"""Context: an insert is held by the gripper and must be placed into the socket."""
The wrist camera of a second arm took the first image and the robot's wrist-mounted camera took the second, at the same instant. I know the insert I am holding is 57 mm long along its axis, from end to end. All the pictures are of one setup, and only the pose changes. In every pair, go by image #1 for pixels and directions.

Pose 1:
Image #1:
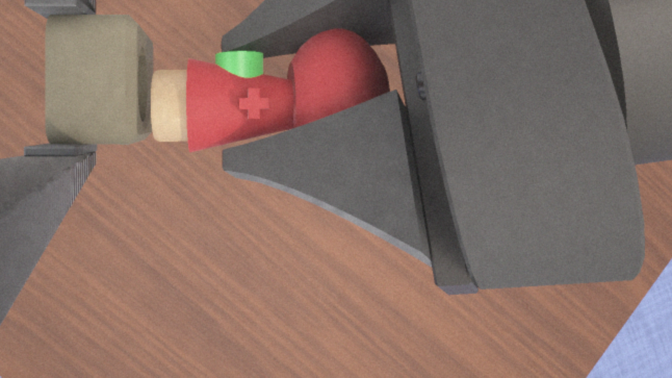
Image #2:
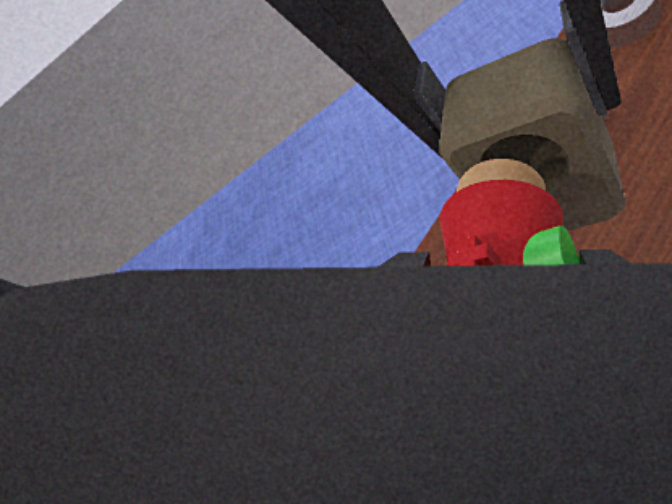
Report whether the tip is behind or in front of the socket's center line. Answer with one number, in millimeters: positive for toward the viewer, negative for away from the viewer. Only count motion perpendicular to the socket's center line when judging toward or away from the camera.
-0.2
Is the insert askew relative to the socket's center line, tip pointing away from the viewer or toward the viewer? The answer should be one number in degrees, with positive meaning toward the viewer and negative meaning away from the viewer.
-1
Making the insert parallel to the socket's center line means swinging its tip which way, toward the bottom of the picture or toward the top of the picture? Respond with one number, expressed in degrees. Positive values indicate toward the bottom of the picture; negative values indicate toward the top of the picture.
-1

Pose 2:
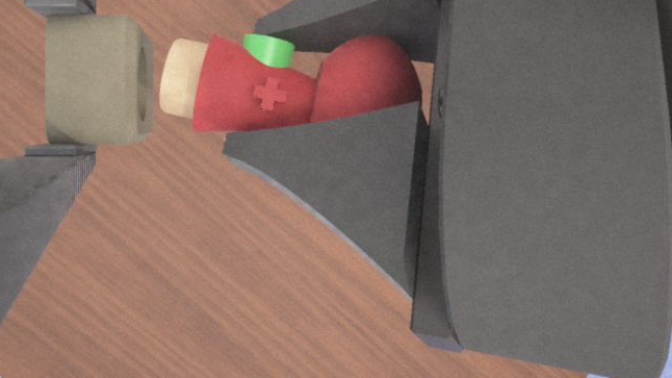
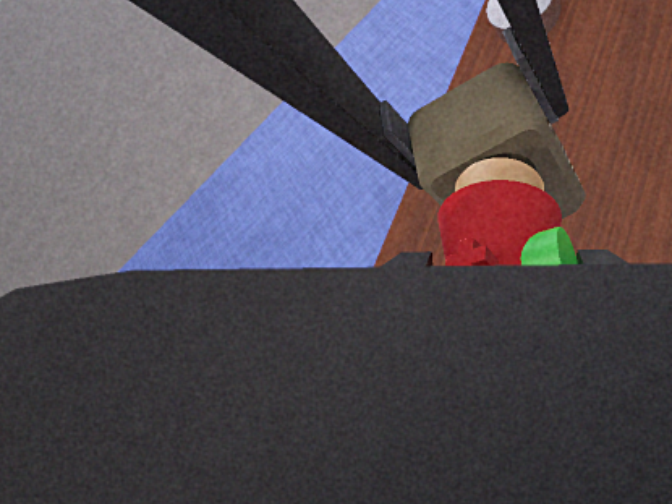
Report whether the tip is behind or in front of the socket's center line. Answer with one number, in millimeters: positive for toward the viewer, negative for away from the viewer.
7.2
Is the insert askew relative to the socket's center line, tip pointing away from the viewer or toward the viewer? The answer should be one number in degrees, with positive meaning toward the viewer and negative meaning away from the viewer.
-7
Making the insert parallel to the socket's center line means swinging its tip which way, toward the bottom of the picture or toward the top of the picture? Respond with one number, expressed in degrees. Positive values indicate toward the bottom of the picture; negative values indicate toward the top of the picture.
12

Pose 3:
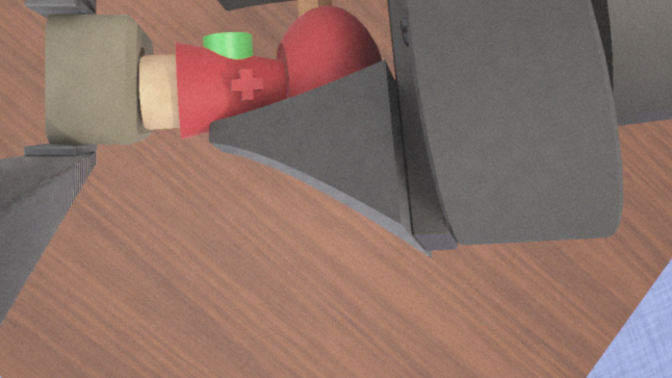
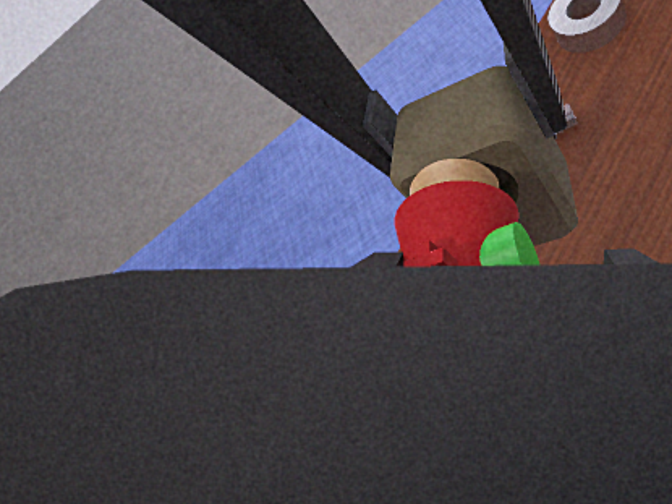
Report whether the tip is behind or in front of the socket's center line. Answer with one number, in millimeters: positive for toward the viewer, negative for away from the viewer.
4.3
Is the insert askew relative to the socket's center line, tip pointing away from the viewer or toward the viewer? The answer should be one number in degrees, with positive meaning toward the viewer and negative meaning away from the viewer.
2
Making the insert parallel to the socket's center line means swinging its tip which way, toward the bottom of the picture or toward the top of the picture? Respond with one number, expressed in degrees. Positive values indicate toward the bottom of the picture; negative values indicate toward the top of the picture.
-3

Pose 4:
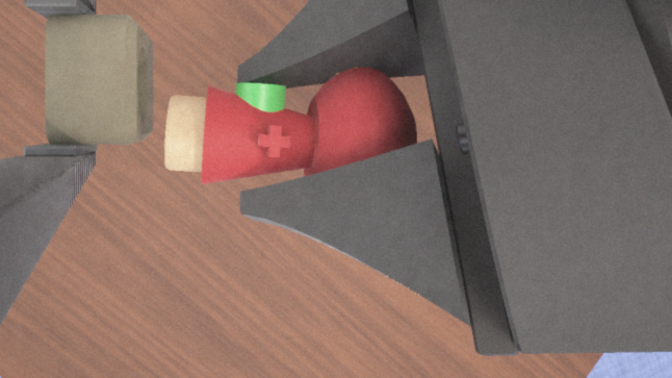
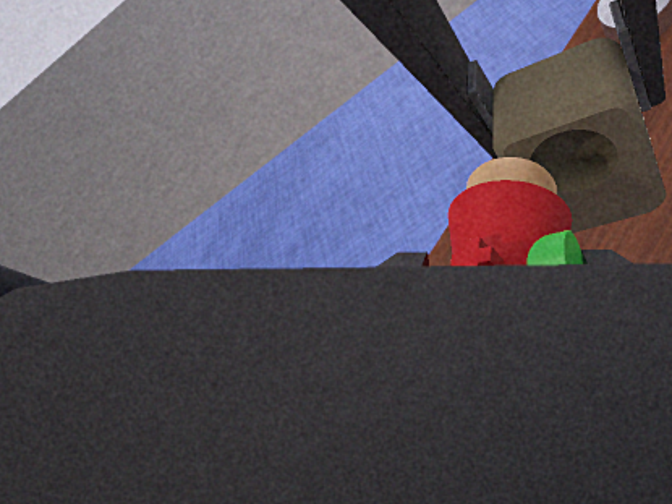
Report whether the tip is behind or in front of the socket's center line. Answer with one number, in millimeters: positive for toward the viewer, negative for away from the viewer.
6.4
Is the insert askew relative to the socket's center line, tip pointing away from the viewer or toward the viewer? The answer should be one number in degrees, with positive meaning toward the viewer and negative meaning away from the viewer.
-1
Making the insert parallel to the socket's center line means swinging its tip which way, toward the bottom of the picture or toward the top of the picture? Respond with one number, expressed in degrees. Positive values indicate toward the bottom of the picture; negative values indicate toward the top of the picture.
4

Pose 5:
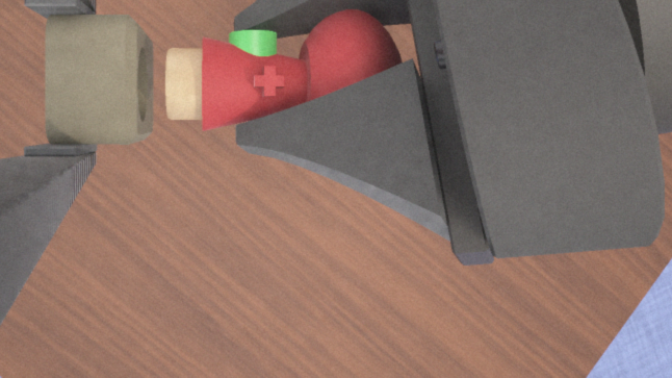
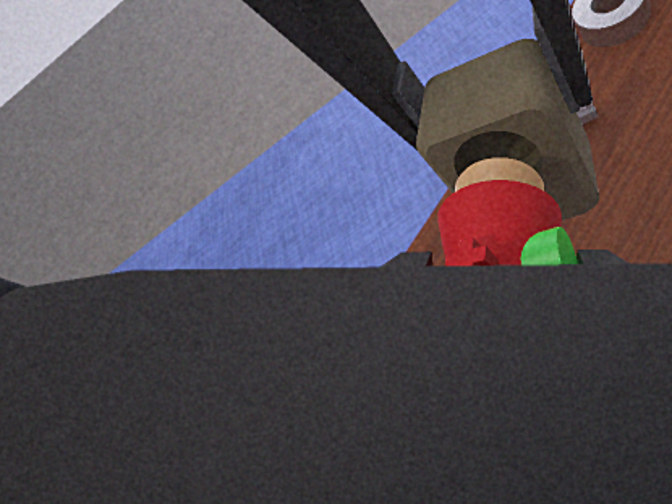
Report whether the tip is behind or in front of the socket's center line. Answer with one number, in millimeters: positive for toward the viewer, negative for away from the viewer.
-0.3
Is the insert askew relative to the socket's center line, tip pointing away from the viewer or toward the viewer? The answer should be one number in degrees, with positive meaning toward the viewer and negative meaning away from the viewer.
0
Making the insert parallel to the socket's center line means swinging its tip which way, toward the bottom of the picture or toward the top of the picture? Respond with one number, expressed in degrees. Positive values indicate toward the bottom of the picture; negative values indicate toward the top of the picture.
0
